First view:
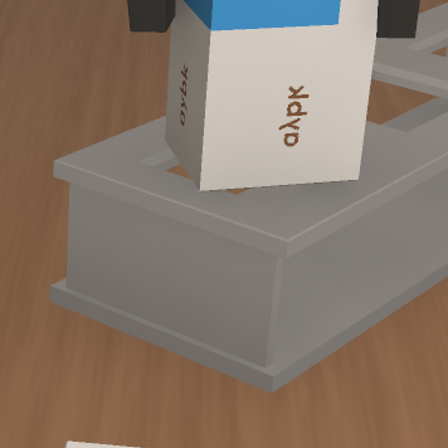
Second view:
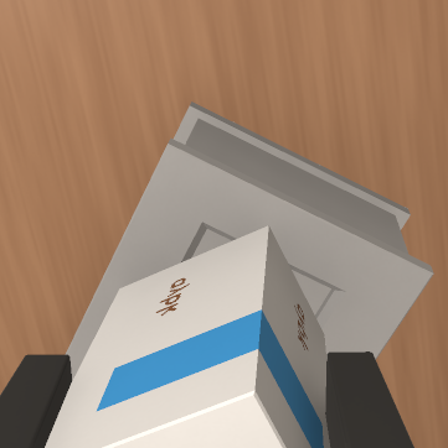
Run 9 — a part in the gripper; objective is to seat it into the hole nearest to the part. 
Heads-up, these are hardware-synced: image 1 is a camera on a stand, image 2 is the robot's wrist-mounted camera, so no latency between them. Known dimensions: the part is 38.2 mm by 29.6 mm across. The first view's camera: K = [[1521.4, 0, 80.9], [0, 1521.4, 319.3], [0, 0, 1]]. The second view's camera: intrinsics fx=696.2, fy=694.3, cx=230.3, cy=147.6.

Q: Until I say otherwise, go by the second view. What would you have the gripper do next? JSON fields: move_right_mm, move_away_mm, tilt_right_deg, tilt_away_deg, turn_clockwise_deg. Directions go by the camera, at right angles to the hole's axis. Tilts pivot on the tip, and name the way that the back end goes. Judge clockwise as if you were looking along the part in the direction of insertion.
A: {"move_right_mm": 3.0, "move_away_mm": 6.4, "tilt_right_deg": 0, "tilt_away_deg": 2, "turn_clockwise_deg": -37}

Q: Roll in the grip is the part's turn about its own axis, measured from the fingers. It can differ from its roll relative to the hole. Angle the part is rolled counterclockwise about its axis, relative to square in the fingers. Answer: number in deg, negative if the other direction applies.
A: 25
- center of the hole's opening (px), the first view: (254, 156)
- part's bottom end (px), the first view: (259, 161)
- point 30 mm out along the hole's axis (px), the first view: (265, 35)
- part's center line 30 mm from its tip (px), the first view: (270, 39)
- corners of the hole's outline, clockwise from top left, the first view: (148, 161), (246, 119), (357, 152), (263, 199)
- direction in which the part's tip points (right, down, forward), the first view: [-0.03, 0.87, 0.49]
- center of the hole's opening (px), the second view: (231, 332)
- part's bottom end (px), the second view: (221, 310)
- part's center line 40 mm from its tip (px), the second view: (199, 423)
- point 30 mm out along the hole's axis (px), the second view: (217, 418)
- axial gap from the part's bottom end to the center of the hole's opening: 2 mm
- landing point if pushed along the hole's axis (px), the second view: (222, 306)
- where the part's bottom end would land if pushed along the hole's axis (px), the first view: (258, 167)
